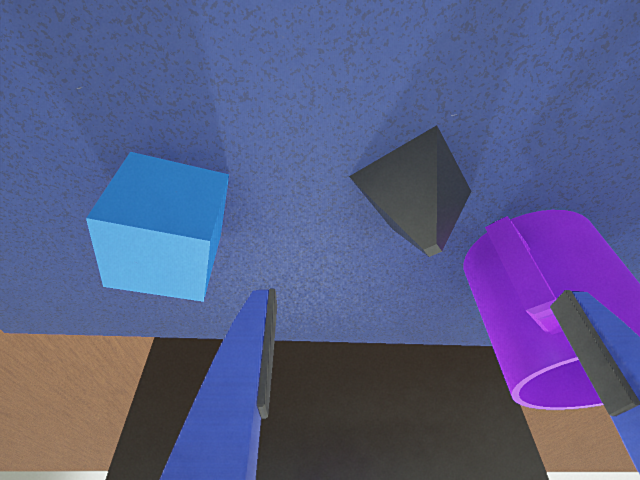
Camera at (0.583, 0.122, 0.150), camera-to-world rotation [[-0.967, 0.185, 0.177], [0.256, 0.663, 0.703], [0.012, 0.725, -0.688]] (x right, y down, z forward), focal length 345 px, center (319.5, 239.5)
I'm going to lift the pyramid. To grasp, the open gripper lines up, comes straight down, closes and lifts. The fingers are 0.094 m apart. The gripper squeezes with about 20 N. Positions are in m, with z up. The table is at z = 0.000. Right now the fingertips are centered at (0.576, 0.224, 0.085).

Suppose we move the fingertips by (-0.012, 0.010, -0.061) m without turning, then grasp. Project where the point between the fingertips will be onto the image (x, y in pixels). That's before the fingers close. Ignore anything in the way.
(418, 195)

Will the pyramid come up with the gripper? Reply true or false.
false

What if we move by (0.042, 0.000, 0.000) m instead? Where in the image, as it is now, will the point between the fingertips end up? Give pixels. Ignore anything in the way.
(296, 315)

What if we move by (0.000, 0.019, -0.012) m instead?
(414, 299)

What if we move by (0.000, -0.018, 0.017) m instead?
(427, 313)

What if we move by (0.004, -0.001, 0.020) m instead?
(417, 356)
